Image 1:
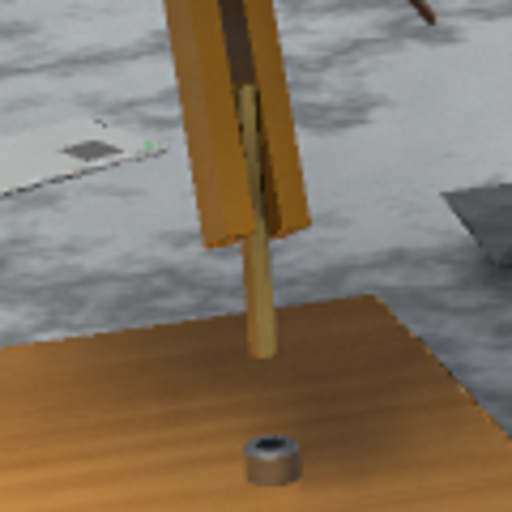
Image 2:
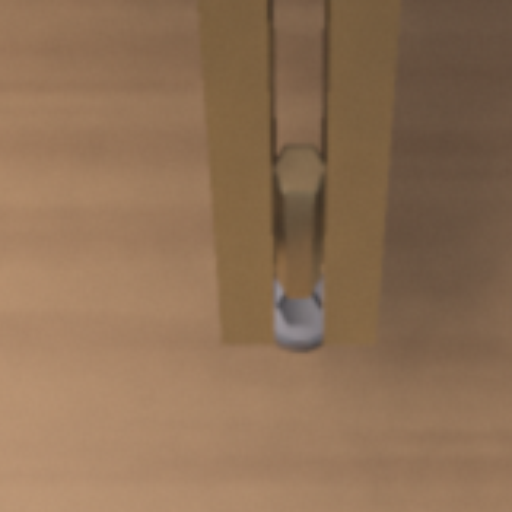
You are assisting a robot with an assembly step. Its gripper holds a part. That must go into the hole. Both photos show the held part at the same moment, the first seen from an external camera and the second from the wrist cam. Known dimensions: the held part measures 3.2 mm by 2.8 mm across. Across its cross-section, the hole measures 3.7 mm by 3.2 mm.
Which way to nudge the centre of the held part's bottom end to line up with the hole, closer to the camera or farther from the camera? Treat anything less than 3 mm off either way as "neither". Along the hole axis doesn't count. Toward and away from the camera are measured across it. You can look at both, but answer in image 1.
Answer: neither
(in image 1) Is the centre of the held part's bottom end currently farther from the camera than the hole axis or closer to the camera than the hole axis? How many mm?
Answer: 0 mm
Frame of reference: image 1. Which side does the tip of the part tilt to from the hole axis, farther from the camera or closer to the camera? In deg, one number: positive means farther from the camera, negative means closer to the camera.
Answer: 0
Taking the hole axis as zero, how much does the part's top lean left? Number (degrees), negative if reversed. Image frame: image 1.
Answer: 0
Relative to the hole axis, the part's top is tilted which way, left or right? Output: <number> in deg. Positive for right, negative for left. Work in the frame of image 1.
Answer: 0
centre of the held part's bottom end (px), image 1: [263, 354]
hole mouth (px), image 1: [270, 444]
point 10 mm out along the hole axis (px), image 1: [264, 360]
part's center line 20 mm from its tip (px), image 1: [250, 184]
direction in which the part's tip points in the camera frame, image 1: [0.10, 0.97, 0.23]
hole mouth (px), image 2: [299, 305]
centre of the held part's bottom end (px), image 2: [298, 279]
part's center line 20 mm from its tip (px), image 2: [299, 217]
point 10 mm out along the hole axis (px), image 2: [299, 280]
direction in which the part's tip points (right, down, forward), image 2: [0.00, 0.18, 0.98]
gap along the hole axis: 11 mm
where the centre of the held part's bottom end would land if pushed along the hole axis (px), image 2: [298, 306]
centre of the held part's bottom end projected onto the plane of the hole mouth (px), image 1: [270, 444]
